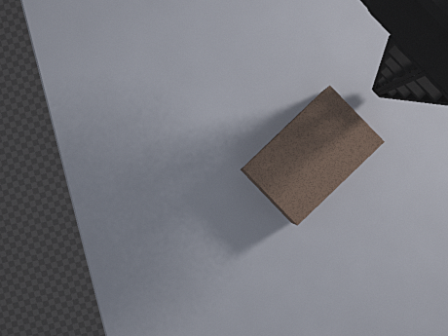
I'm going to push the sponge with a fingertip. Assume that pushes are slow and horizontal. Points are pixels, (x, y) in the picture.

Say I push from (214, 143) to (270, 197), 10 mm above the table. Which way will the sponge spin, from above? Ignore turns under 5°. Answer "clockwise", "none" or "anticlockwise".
anticlockwise
